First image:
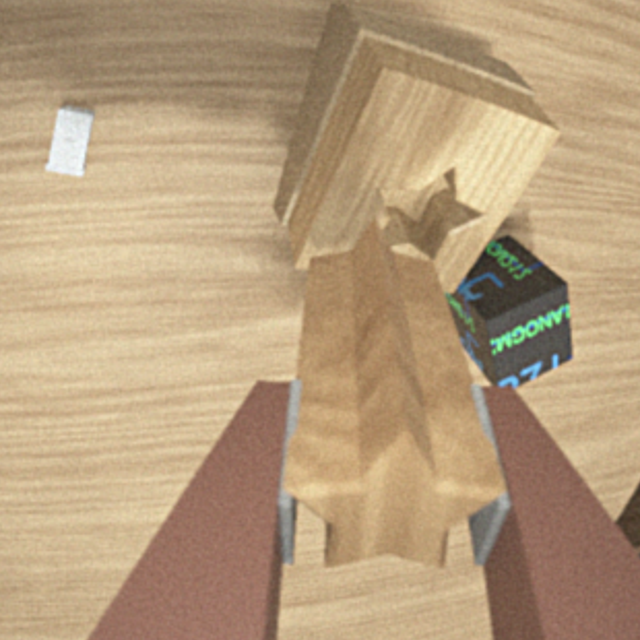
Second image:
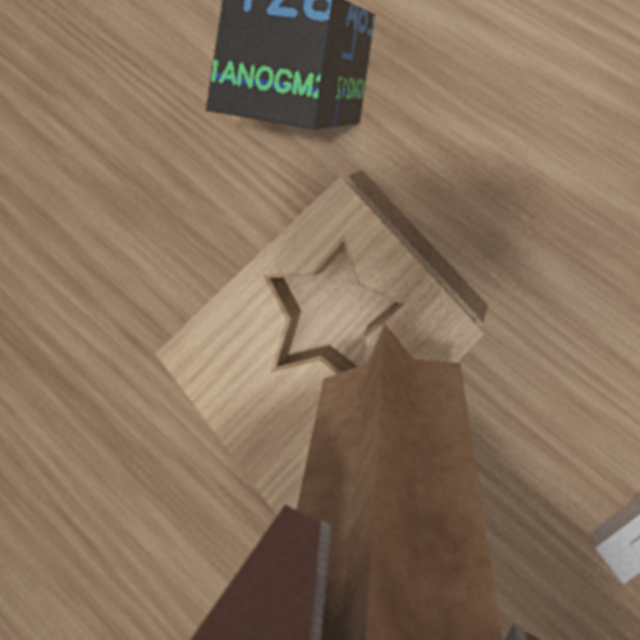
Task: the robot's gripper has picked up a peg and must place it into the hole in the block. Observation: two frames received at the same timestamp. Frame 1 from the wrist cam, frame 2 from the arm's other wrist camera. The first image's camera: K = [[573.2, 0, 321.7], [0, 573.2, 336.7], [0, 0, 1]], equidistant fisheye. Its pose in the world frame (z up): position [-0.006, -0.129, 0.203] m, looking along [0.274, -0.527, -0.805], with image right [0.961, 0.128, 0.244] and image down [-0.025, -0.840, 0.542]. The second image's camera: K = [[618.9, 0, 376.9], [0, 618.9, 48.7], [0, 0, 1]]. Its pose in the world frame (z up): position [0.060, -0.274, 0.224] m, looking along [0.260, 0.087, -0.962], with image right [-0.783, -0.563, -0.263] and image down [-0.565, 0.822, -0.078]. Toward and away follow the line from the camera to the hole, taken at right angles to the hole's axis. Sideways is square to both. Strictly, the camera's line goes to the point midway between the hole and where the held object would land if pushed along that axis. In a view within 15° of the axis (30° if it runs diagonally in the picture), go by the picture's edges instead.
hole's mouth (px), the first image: (426,219)
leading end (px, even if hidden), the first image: (370,275)
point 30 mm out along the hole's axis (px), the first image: (454,286)
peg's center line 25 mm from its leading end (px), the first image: (375,320)
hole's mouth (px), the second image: (328,313)
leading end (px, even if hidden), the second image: (394,388)
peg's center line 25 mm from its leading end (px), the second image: (393,466)
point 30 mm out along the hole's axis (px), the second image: (313,328)
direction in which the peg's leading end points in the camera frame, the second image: [0.04, -0.09, 1.00]
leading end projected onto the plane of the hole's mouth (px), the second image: (396,367)
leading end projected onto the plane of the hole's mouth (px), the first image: (352,216)
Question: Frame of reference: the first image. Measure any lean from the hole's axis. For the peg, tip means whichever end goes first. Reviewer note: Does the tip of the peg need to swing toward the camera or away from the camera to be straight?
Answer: The tip needs to swing 22° toward the camera.
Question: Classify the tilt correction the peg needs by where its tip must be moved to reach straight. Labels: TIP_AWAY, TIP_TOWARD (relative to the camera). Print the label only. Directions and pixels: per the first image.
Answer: TIP_TOWARD
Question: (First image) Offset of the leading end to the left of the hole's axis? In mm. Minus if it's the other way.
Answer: 21.1
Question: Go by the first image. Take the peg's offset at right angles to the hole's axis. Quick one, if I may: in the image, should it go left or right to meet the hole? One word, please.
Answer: right
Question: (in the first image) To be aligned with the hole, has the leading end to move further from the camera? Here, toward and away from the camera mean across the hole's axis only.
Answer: yes
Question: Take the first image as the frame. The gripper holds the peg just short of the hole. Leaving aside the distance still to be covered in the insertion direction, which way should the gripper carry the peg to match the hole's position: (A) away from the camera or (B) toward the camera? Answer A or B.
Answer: A
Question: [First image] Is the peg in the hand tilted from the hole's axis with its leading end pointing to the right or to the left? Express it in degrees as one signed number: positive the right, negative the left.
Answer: 2
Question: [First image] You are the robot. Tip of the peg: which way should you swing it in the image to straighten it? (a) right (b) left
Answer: b
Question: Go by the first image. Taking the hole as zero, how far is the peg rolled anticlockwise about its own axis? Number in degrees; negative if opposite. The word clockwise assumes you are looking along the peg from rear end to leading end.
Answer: 18
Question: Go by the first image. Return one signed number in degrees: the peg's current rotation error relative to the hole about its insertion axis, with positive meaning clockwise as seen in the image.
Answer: -18
